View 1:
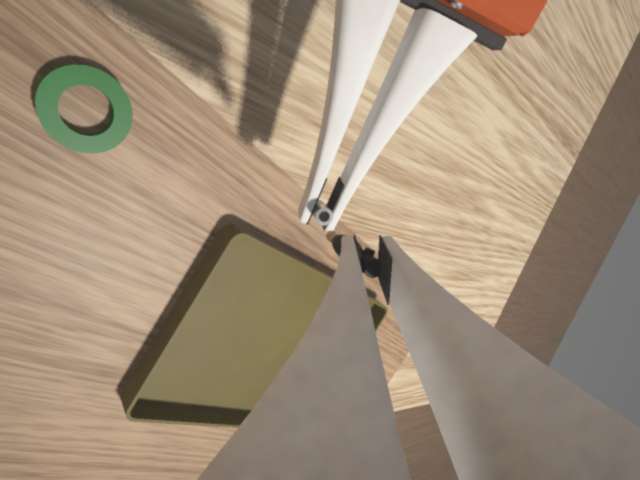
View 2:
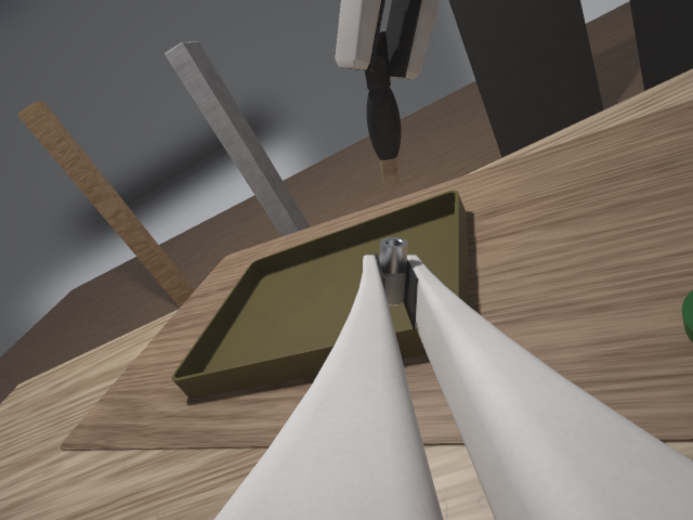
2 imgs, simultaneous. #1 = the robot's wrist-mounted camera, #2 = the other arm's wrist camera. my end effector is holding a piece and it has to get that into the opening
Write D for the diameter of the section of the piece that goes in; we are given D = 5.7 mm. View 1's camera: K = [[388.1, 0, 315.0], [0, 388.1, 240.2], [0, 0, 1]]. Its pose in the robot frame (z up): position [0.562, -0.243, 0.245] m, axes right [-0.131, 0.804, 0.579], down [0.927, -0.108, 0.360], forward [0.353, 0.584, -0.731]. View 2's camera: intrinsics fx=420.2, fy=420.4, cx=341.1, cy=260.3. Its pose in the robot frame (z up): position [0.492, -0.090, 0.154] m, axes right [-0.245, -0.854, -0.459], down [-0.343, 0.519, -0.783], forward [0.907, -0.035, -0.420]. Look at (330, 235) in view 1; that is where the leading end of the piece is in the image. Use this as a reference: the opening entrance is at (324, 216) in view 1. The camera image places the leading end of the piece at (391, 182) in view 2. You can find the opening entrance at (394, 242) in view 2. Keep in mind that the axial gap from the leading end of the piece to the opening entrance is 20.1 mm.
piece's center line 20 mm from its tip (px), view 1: (347, 248)
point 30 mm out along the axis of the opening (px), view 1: (335, 232)
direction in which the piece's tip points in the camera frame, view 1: [-0.34, -0.30, 0.89]
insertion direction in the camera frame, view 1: [-0.16, -0.30, 0.94]
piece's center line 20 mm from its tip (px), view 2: (383, 123)
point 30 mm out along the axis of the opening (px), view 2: (399, 156)
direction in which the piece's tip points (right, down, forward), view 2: [0.18, 0.87, 0.46]
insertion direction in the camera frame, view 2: [0.00, 0.91, 0.42]
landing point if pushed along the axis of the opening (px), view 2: (388, 237)
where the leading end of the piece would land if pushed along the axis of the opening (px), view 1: (323, 225)
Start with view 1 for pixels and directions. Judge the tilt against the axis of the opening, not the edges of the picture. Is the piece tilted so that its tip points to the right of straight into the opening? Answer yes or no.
no
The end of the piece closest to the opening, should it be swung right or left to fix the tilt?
It should be swung right.
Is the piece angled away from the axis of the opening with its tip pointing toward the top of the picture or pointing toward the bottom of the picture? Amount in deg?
1° up
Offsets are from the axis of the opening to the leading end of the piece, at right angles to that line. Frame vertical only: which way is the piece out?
Toward the bottom
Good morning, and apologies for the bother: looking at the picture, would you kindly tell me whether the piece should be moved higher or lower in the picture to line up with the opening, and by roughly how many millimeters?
Higher, by 4.7 mm
